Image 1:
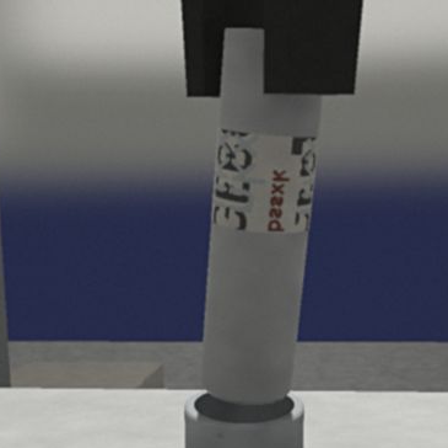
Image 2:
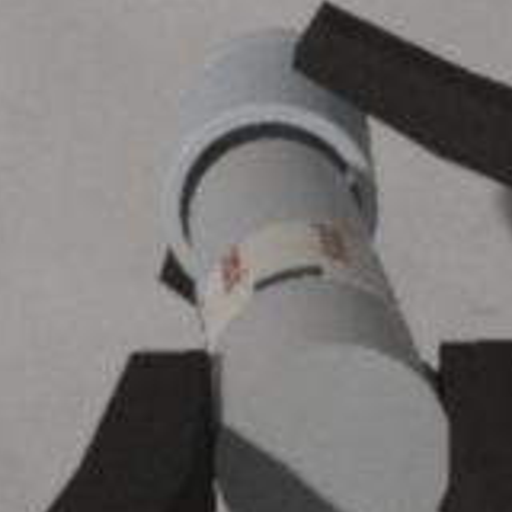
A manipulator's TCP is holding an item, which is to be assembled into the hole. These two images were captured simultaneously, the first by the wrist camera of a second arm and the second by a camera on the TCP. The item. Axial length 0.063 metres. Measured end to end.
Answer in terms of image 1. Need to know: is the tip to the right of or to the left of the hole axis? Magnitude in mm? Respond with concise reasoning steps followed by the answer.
Tip at [245, 388], hole at [244, 403]
Gap along the axis ≈ 3.2 mm
Pushed straight in, it lands at [245, 404]
Its miss has a component of 1.3 px to the right
Scale that way ≈ 5.24 px/mm
Offset = 1.3 / 5.24 = 0.2 mm
Answer: 0.2 mm right
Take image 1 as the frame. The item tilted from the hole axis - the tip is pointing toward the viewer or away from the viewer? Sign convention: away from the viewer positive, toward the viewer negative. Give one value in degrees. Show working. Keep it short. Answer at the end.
If it were straight, the item would be seen about 70° from end-on
It's seen about 67° from end-on
Its back end leans 70 - 67 = 3° toward the viewer, so its tip points away from the viewer
Answer: 3
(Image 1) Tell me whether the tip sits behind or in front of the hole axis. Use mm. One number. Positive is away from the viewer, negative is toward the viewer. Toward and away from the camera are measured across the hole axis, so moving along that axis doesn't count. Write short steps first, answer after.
Image 1: tip at [245, 388], hole at [244, 403]
Image 2: tip at [271, 217], hole at [270, 209]
Let g be the gap along the axis, d the offset away from image 1's camera, and s the offset to the right in image 1
s ≈ 0.3 mm
In image 1 it looks 3.0 mm out along the axis: 0.93 g + 0.36 d = 3.0
In image 2 it looks 0.2 mm across the axis (right is positive): -0.87 d + 0.49 s = 0.2
Solving: g = 3.2 mm, d = -0.1 mm
Answer: -0.1
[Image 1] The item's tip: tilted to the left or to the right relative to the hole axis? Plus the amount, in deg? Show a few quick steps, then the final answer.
Tip at [245, 388]
50 mm back along its center line: [269, 116]
If it were straight, that would be at [245, 115]
The difference has a component of 23.9 px to the right
At about 5.81 px/mm, that's 23.9 / 5.81 = 4.1 mm
Its back end leans asin(4.1 / 50) = 5° that way, so its tip points to the left
Answer: 5° left
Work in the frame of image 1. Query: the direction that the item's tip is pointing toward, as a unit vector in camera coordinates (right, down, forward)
[-0.08, 0.95, 0.29]
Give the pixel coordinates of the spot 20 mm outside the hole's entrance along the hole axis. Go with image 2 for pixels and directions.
[267, 275]
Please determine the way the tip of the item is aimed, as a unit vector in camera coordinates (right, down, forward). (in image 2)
[-0.08, -0.16, 0.98]
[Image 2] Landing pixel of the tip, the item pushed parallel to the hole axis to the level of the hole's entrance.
[272, 207]
